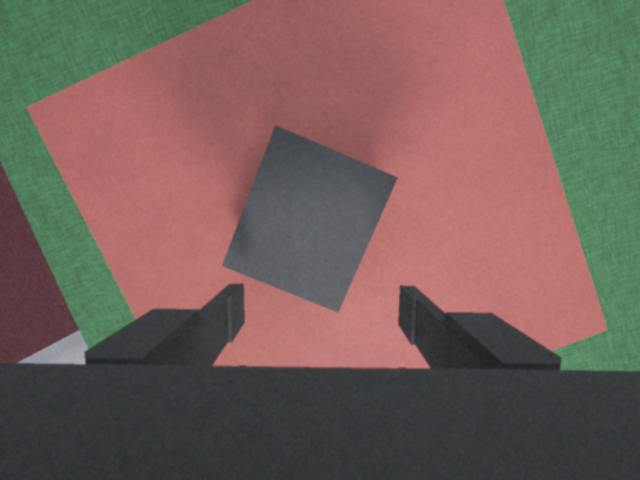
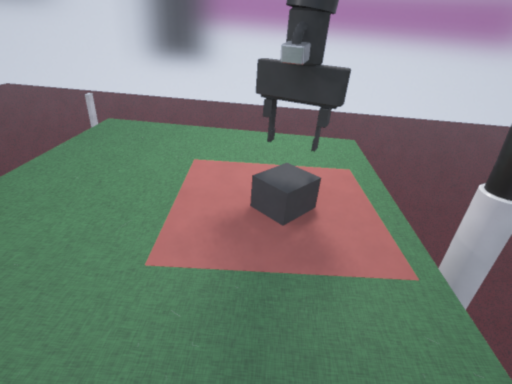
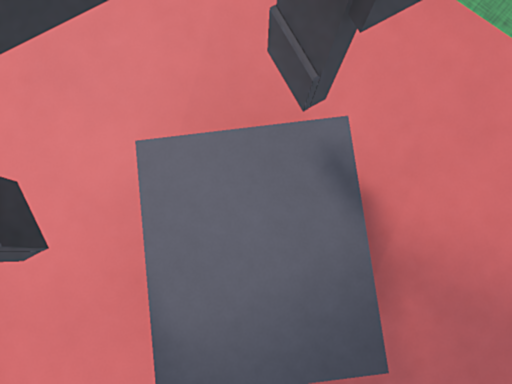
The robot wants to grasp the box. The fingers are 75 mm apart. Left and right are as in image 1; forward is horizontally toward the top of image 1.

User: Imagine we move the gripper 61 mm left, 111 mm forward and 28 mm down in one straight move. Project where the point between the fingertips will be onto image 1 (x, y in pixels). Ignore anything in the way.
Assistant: (207, 86)

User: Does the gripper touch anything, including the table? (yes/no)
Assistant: no
